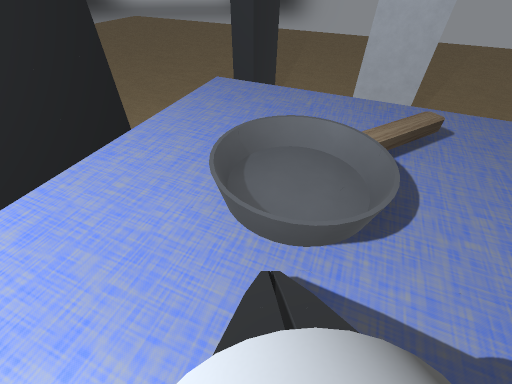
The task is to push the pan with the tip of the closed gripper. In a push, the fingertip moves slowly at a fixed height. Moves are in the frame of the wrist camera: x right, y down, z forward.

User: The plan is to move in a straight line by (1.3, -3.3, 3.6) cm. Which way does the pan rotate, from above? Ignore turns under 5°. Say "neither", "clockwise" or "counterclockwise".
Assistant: neither
